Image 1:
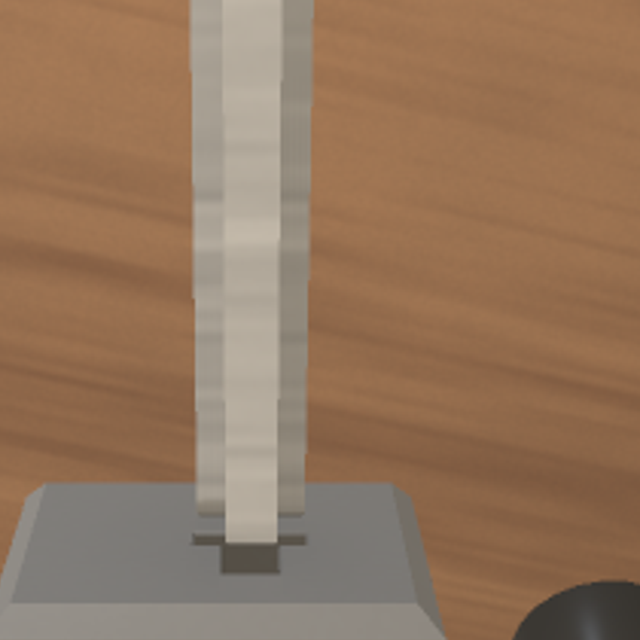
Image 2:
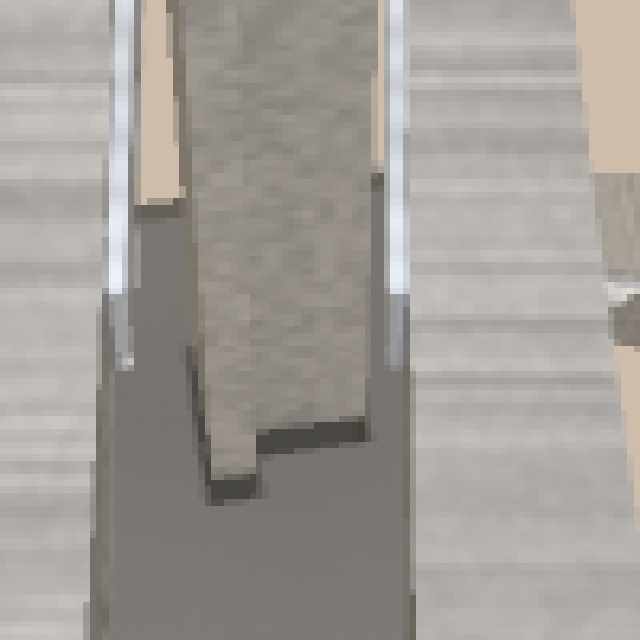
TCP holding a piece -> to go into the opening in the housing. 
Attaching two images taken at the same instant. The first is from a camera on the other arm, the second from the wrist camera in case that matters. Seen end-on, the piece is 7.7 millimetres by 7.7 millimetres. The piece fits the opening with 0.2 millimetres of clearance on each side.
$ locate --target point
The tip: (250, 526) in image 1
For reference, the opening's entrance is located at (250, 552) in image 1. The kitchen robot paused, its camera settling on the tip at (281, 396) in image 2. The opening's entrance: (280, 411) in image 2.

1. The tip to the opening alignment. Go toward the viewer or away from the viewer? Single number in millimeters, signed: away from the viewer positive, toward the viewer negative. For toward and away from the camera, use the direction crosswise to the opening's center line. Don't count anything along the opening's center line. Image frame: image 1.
0
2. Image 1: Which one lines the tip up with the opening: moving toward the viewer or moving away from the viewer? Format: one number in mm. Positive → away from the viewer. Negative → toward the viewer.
0
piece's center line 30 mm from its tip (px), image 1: (251, 73)
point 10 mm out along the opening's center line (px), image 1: (251, 415)
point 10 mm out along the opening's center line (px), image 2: (278, 331)
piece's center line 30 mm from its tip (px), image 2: (275, 123)
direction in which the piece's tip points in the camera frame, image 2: [-0.02, 0.49, 0.87]
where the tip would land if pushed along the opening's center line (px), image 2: (281, 411)
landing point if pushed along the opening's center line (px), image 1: (250, 552)
